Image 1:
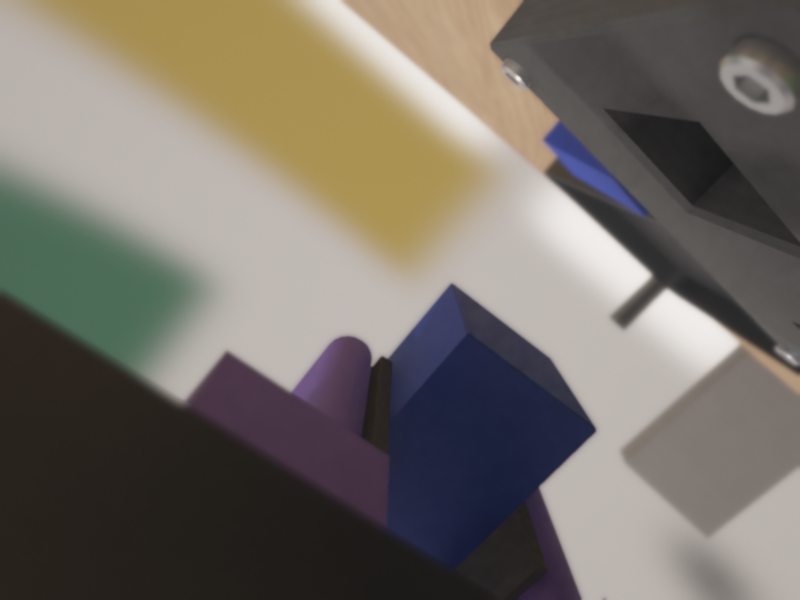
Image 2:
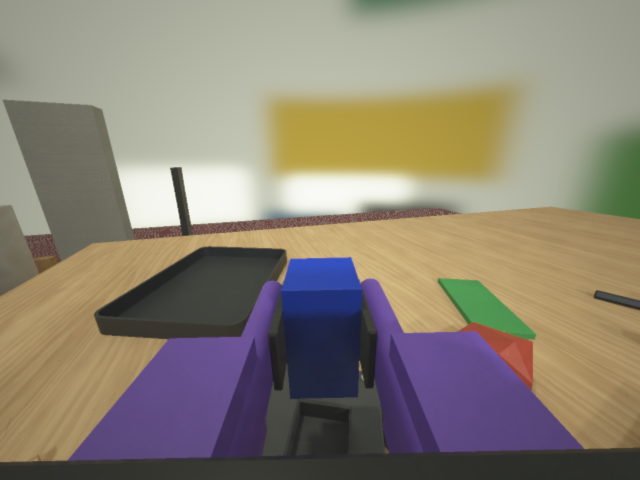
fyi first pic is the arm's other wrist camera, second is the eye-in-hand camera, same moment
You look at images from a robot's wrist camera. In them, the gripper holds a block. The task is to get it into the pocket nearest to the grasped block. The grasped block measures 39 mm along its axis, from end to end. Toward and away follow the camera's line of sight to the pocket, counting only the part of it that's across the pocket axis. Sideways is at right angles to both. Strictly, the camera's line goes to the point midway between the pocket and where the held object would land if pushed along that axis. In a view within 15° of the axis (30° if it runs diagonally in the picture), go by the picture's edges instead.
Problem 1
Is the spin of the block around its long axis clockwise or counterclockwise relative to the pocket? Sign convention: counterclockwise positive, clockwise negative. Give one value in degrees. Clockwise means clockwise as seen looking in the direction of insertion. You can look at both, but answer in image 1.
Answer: 9
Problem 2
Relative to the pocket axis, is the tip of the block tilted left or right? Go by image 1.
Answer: Left
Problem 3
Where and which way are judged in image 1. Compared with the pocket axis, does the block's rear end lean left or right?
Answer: Right
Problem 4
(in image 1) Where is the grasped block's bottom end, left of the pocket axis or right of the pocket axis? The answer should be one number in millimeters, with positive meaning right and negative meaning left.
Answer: -0.8
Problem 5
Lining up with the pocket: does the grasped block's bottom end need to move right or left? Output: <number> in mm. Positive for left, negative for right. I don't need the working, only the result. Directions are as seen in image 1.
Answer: -0.8
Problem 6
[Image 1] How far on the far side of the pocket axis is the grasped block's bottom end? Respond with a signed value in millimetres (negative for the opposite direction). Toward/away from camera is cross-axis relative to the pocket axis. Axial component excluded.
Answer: -0.5
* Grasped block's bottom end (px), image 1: [517, 347]
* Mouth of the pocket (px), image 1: [691, 178]
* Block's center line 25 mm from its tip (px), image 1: [408, 465]
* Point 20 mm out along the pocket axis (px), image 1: [578, 293]
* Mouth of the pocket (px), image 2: [320, 430]
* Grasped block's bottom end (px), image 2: [323, 370]
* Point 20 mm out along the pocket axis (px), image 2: [320, 393]
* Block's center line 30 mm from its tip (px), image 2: [321, 297]
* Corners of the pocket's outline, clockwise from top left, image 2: [299, 399], [349, 407], [347, 470], [284, 458]
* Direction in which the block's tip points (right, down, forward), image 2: [0.02, 0.95, 0.32]
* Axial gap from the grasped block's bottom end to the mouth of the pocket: 31.1 mm
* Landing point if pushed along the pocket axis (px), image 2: [322, 430]
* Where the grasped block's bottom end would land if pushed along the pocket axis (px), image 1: [687, 173]
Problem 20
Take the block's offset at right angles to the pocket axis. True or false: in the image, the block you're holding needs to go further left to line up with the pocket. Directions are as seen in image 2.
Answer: True
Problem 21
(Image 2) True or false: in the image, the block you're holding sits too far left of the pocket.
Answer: False
